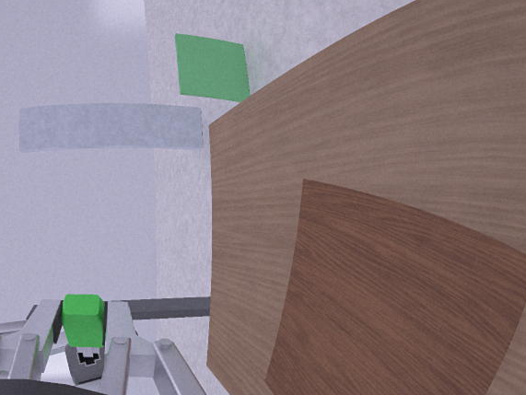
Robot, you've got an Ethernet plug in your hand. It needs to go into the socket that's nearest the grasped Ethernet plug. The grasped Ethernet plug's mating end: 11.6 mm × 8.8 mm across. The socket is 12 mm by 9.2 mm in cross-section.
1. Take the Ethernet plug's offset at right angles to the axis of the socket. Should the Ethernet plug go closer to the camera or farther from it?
Farther
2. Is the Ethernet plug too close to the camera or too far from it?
Too close
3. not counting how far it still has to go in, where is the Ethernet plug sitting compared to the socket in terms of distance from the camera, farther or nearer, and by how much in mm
nearer, 3 mm
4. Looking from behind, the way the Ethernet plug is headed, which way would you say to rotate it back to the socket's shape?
Counterclockwise.
